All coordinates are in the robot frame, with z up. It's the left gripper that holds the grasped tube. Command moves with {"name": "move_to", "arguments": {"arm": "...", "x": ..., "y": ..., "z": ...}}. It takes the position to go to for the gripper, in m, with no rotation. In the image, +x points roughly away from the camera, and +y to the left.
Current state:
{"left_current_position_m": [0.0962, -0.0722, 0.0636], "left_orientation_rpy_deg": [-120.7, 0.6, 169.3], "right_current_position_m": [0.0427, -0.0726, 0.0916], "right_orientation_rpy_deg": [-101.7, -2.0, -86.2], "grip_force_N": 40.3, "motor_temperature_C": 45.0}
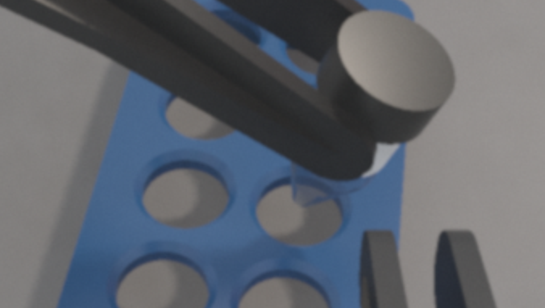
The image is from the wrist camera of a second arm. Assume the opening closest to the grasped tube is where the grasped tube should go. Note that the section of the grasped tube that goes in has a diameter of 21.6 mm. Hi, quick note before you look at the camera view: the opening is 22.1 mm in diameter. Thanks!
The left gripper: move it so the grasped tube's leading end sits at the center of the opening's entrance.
{"name": "move_to", "arguments": {"arm": "left", "x": 0.0998, "y": -0.0723, "z": 0.0559}}
